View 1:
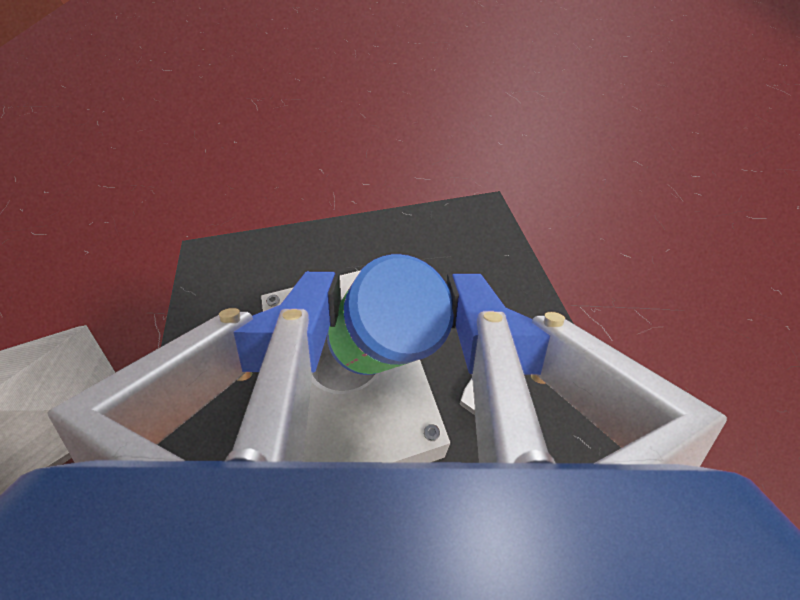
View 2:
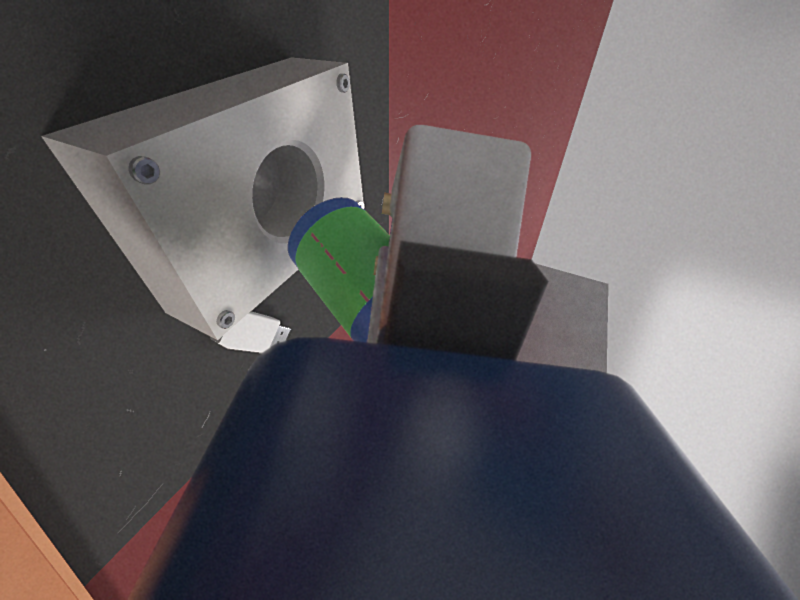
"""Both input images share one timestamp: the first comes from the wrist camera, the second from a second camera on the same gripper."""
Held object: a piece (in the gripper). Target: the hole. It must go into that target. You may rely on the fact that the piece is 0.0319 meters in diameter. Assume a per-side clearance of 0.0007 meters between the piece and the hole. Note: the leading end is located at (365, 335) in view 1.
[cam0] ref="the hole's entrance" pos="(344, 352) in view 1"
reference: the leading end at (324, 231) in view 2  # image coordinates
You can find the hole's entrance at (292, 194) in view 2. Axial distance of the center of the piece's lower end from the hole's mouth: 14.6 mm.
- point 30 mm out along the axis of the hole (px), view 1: (333, 318)
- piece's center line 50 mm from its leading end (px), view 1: (405, 304)
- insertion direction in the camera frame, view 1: [0.03, 0.57, 0.82]
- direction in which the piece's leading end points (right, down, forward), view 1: [-0.31, 0.28, 0.91]
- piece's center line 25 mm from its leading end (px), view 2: (363, 276)
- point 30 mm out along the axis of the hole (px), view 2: (360, 213)
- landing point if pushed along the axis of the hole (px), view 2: (294, 221)
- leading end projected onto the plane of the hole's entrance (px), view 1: (368, 351)
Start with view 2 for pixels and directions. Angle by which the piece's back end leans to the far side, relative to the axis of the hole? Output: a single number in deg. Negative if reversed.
-9
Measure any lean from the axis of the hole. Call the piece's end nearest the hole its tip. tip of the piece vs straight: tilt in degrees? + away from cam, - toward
+9°
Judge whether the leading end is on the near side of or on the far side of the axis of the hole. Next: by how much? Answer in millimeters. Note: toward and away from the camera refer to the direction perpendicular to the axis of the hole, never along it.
far side, 4.6 mm
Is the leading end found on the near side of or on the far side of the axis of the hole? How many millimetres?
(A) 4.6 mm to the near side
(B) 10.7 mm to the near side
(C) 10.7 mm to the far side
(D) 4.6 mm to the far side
D
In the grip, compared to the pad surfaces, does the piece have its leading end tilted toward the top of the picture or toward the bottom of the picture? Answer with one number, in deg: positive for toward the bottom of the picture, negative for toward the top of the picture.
-17
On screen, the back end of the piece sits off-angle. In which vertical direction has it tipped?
Down
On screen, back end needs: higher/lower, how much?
Higher, 25°
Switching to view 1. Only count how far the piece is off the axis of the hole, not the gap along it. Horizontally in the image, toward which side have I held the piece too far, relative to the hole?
The right.
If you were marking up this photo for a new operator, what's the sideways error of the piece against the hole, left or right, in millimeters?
Right, 10.2 mm
